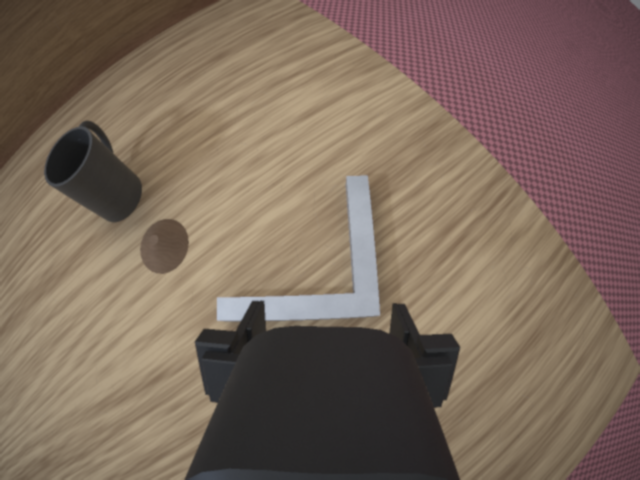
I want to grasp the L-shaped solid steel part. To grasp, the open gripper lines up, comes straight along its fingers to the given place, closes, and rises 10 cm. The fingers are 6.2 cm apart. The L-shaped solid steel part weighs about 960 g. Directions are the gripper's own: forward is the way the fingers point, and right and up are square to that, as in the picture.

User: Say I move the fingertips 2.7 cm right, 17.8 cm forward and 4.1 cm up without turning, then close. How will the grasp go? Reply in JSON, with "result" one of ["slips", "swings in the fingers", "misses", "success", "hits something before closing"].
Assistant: {"result": "swings in the fingers"}
